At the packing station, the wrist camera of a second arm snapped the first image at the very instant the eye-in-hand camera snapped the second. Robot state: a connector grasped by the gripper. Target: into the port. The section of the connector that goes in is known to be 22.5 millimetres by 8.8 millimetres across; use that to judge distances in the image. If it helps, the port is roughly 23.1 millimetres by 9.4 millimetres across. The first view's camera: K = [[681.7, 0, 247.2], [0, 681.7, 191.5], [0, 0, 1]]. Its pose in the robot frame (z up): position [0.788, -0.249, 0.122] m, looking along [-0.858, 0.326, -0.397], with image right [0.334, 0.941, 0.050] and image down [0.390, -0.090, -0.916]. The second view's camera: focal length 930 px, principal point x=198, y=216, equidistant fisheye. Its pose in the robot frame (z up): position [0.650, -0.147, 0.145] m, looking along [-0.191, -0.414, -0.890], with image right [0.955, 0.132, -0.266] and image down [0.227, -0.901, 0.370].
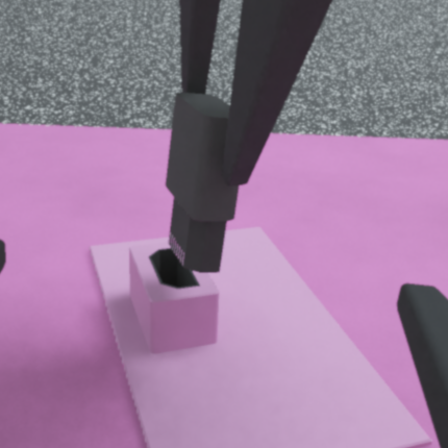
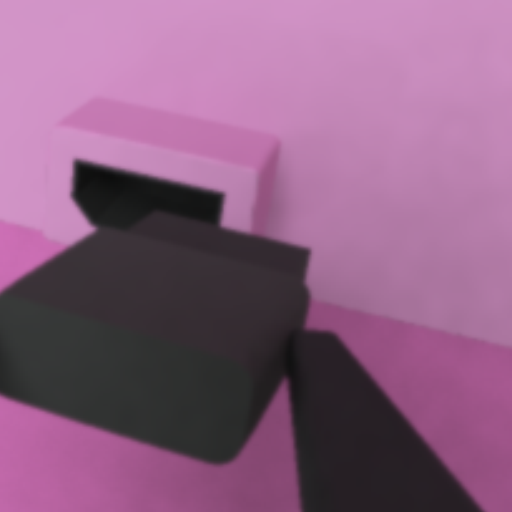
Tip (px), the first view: x=191, y=255
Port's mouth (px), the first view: x=171, y=267
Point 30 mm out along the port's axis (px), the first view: x=172, y=174
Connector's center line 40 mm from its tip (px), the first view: x=209, y=111
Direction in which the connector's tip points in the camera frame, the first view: [-0.14, 0.94, 0.30]
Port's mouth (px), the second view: x=144, y=207
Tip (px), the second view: x=227, y=258
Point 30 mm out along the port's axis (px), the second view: x=69, y=293
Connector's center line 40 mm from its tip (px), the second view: x=114, y=372
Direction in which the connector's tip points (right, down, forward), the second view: [0.31, -0.24, 0.92]
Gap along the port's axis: 12.7 mm
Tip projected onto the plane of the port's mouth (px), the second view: x=247, y=224
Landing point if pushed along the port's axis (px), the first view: x=190, y=295
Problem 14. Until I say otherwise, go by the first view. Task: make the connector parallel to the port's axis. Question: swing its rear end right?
No
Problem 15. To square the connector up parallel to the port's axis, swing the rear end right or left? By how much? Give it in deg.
Left, 6 deg
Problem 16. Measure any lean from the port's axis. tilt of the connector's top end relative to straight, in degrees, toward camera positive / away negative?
-5°
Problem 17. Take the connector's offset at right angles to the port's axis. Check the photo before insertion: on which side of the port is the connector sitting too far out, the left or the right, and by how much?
The right, 5.4 mm
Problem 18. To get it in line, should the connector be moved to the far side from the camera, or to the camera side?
To the far side from the camera, 15.4 mm.
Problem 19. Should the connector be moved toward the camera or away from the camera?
away from the camera
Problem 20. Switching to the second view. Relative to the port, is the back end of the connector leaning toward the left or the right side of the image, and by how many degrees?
Toward the left side, 3 degrees
